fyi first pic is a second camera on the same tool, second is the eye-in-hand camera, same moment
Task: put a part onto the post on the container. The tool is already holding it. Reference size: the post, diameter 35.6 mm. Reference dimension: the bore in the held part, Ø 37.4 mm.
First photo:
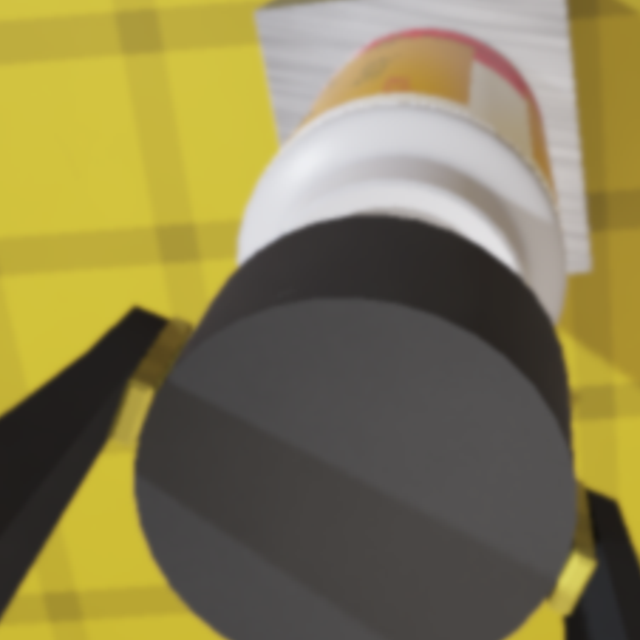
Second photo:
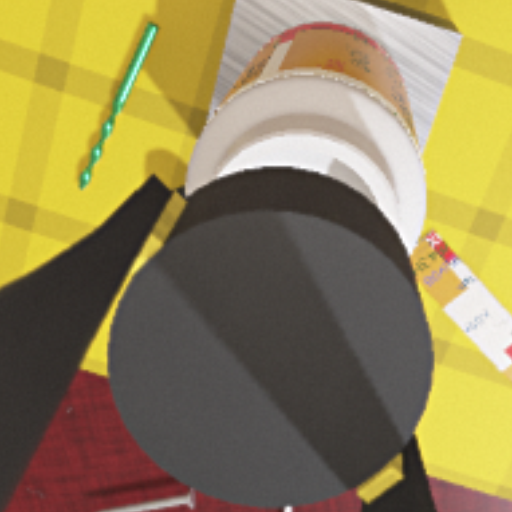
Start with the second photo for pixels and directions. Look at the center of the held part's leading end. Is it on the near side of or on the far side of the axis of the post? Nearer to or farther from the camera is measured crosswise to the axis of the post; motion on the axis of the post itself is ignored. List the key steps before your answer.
The second photo: leading end at x=279, y=301, post at x=300, y=231
The first photo: leading end at x=380, y=395, post at x=393, y=316
Let g be the gap along the axis, d the offset away from the second photo's camera, and s the offset to the right in the second photo
s ≈ -1.0 mm
In the second photo it looks 10.9 mm out along the axis: 0.32 g + 0.95 d + 0.01 s = 10.9
In the first photo it looks 8.6 mm out along the axis: 0.34 g - 0.86 d + 0.39 s = 8.6
Solving: g = 30.0 mm, d = 1.4 mm
Answer: Far side
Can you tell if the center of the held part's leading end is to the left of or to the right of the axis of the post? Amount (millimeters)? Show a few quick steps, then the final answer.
Leading end at x=279, y=301, post at x=300, y=231
Gap along the axis ≈ 29.8 mm
Pushed straight on, it lands at x=293, y=236
Its miss has a component of 5.8 px left
Scale that way ≈ 5.68 px/mm
Offset = 5.8 / 5.68 = 1.0 mm
Answer: Left, 1.0 mm
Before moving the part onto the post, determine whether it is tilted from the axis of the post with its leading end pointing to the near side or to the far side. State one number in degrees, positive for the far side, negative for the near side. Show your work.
If it were straight, the part would be seen about 23° from end-on
It's seen about 21° from end-on
Its back end leans 23 - 21 = 2° to the near side, so its leading end points to the far side
Answer: 2
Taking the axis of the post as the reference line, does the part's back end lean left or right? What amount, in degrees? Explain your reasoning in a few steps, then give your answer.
Leading end at x=279, y=301
20 mm back along its center line: x=273, y=356
If it were straight, that would be at x=266, y=361
The difference has a component of 5.3 px right
At about 7.78 px/mm, that's 5.3 / 7.78 = 0.7 mm
Its back end leans asin(0.7 / 20) = 2° that way, so its leading end points left
Answer: Right, 2°
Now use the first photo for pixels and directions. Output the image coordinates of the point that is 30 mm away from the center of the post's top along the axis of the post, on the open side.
x=374, y=407
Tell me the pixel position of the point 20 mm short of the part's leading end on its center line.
x=359, y=486
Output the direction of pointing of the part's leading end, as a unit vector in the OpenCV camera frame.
[0.02, -0.46, 0.89]
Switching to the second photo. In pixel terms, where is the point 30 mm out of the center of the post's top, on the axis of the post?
x=287, y=296
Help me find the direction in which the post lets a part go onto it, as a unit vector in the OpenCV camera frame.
[0.00, -0.41, 0.91]
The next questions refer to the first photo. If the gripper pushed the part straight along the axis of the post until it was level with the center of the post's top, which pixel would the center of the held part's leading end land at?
x=399, y=306
